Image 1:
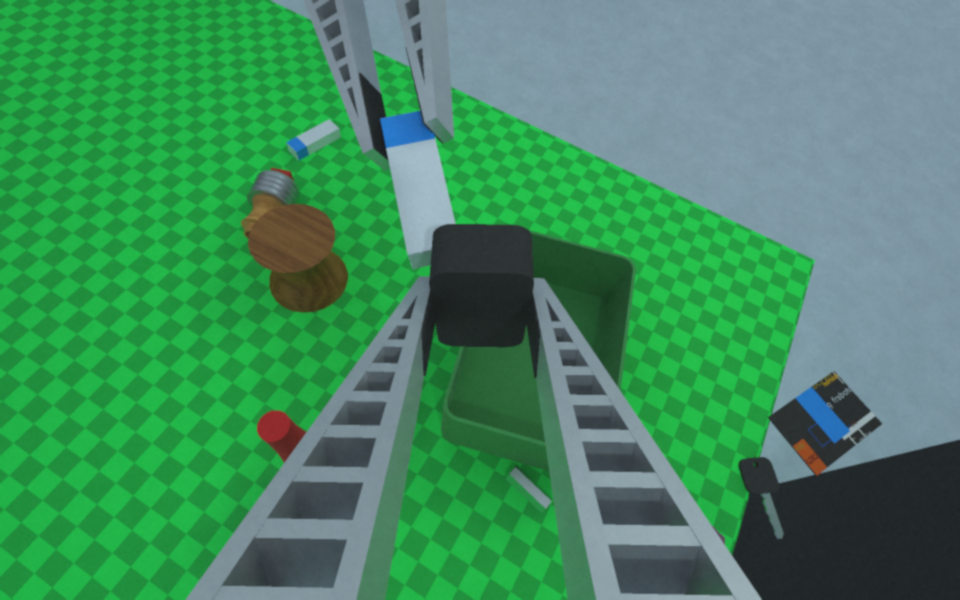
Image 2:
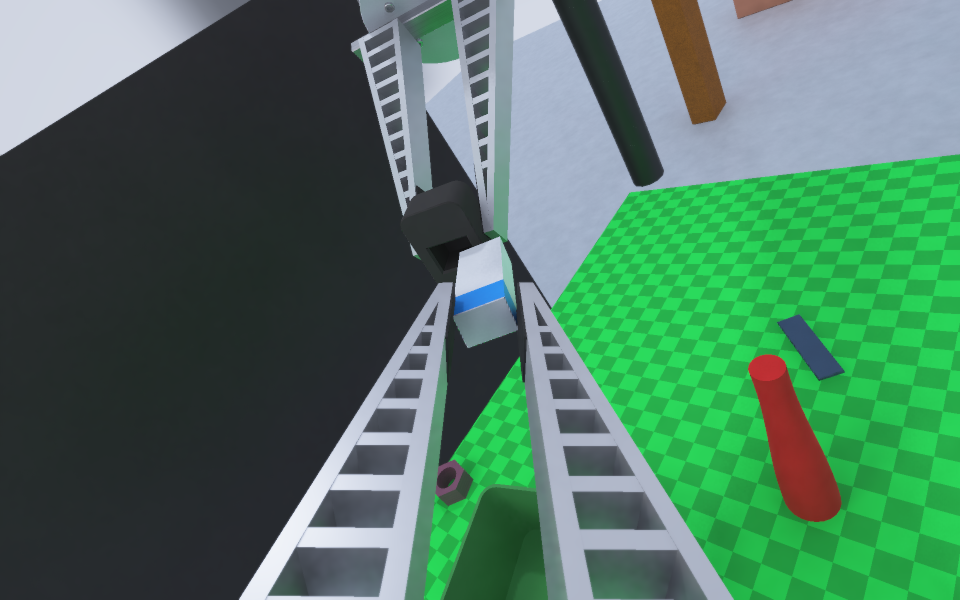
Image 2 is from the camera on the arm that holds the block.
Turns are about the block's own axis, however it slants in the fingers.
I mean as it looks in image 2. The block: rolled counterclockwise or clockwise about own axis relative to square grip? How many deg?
Counterclockwise, 23°
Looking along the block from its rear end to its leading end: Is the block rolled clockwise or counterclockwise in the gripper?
Counterclockwise
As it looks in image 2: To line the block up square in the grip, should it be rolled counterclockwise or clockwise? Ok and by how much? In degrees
Clockwise, 23°
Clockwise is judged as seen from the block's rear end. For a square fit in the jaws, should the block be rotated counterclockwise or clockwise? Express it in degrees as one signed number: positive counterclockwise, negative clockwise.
-23
